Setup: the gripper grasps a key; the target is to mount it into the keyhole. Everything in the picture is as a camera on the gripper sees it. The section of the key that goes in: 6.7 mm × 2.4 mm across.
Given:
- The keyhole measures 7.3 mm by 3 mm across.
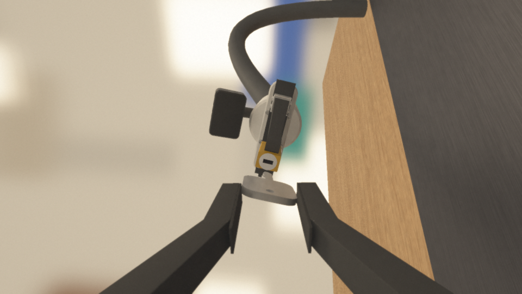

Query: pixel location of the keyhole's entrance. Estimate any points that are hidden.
(268, 161)
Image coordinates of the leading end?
(265, 173)
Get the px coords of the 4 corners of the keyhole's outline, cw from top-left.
(263, 158), (273, 161), (272, 164), (262, 162)
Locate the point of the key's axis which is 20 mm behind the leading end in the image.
(267, 182)
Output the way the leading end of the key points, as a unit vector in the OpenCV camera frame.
[-0.02, -0.13, 0.99]
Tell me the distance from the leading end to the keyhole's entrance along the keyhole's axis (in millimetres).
21
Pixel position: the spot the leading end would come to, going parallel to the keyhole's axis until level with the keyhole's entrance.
(267, 161)
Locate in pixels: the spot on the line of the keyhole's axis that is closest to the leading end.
(265, 173)
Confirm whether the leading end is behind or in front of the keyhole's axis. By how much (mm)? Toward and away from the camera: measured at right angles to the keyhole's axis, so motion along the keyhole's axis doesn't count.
0 mm
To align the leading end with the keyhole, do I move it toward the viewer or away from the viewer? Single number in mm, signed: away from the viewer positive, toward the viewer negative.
0
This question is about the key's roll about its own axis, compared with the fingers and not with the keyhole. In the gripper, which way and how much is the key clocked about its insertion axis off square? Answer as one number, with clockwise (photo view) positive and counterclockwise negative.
14°
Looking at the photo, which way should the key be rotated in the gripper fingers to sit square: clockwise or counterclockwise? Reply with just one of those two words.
counterclockwise
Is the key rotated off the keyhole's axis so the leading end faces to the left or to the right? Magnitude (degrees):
5 degrees left
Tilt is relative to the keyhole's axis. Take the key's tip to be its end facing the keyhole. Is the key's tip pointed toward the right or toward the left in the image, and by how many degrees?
Toward the left, 5°
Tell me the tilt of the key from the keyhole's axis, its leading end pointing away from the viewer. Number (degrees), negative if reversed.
+10
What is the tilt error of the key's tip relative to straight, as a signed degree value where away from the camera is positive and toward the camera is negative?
+10°
